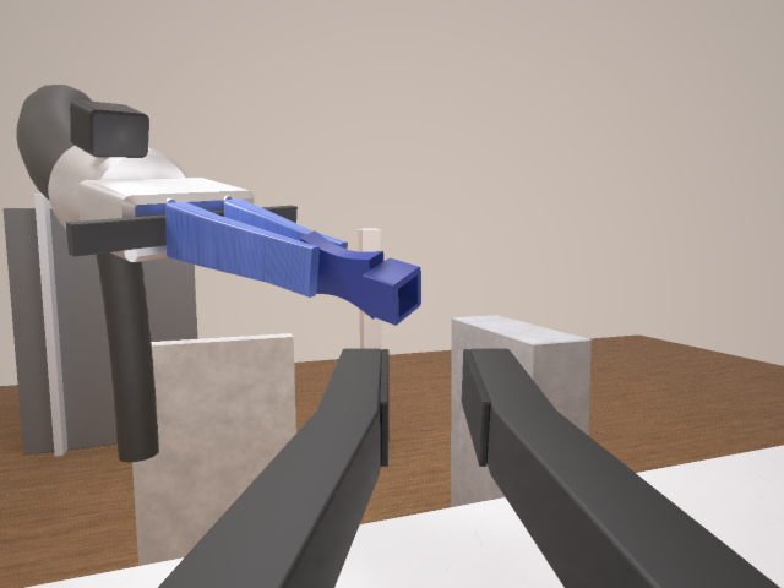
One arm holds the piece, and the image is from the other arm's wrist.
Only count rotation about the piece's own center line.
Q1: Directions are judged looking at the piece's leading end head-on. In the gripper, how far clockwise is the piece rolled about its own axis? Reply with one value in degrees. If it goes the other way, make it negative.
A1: -15

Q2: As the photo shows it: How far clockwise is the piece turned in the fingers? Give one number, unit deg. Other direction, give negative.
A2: -15

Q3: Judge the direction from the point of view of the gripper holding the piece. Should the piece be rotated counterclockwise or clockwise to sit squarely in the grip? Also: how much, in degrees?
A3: 15 deg counterclockwise
